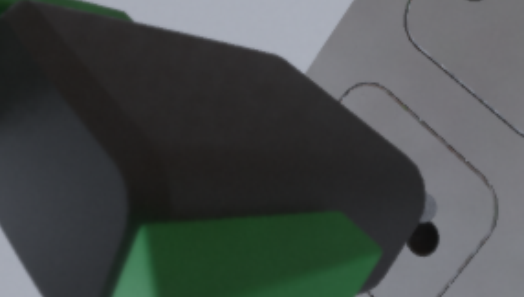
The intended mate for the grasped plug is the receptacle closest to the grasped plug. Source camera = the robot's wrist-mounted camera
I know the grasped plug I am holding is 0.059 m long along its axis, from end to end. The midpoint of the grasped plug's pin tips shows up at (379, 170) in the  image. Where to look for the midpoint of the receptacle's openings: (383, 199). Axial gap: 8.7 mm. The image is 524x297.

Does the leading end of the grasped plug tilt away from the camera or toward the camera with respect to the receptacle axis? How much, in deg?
0.0°
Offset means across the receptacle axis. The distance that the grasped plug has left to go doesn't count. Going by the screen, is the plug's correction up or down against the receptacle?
The correction is down on the screen.
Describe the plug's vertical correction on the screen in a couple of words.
Move it down
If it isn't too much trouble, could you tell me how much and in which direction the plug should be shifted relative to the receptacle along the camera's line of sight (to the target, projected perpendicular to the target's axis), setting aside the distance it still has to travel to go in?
4.6 mm away from the camera
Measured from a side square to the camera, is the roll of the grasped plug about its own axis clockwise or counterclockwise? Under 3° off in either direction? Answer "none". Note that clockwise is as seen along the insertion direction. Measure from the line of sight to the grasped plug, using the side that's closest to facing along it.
Clockwise
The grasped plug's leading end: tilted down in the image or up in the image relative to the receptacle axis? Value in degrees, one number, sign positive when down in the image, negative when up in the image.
0.0
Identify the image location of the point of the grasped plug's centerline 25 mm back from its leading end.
(273, 167)
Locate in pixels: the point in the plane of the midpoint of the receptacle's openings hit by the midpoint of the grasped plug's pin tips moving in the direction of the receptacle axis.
(407, 171)
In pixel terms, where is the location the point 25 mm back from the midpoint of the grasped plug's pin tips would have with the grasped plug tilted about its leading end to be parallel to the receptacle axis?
(273, 167)
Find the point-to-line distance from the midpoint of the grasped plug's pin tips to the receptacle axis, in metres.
0.0065
